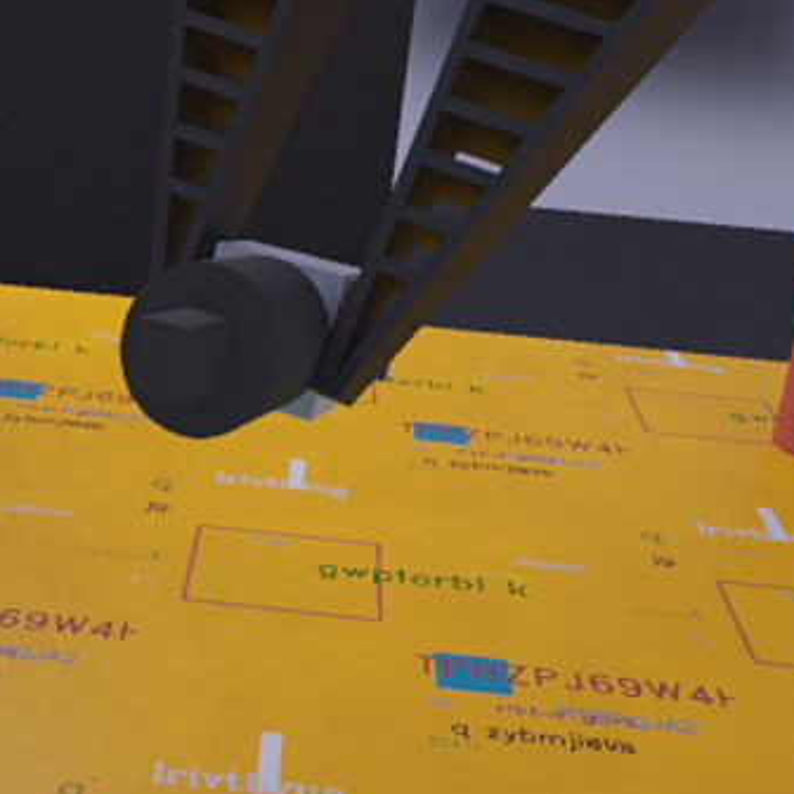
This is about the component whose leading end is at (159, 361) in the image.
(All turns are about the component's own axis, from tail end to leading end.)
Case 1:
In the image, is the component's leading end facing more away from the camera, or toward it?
Toward
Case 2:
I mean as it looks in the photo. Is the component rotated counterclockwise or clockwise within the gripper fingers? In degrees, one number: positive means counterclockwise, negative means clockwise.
6
